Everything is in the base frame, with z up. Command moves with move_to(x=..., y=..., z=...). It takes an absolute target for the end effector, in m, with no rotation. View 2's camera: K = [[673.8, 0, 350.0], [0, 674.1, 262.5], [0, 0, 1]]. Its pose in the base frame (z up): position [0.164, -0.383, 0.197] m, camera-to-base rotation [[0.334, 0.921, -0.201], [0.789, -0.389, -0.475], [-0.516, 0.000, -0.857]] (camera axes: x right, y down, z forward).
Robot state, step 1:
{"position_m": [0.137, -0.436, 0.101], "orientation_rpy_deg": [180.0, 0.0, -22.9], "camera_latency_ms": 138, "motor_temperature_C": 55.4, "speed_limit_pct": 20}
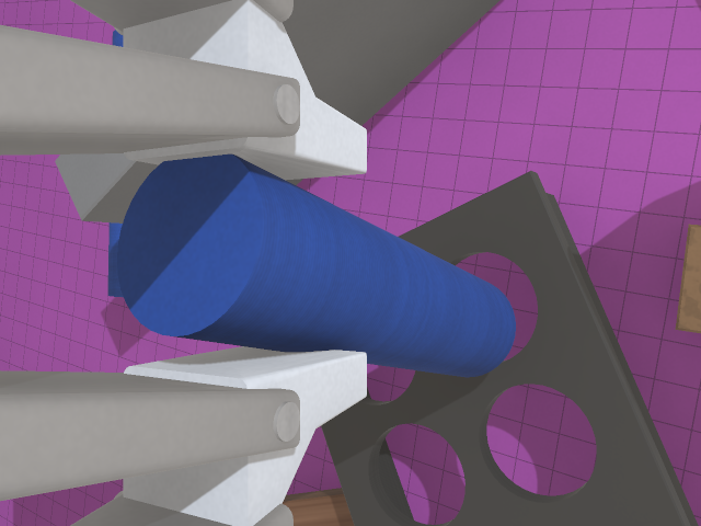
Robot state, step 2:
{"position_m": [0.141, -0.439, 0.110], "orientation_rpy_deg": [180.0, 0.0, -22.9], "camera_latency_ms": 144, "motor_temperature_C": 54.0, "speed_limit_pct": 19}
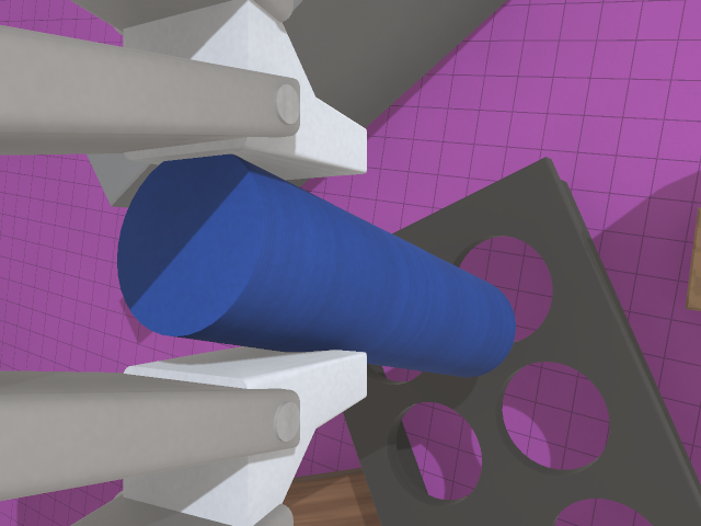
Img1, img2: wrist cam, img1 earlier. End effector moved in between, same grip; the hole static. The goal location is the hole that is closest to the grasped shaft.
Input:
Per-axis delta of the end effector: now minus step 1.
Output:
[0.004, -0.003, 0.009]
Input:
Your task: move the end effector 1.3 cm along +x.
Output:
move_to(x=0.154, y=-0.439, z=0.110)
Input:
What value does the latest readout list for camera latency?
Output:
144 ms
